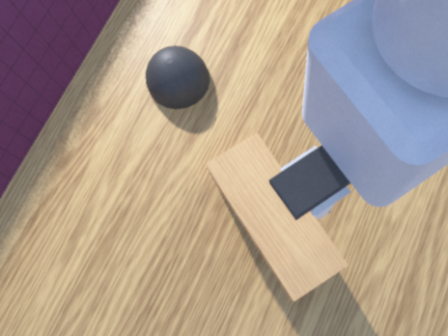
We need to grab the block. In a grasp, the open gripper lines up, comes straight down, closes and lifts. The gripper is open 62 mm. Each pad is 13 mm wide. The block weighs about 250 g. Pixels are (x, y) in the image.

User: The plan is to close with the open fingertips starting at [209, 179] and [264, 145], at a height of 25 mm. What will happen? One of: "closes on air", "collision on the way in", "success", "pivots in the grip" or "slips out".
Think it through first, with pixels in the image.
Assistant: Way in: clear.
The fingers overlap it by 31 mm from their tips.
Width at the pads: 52 mm
Once gripped, the pads press on it head-on.
Weight: about 250 g
Center of mass: [275, 220], 68 mm horizontally from the middle of where it's gripped
The pads can hold that.
Answer: success
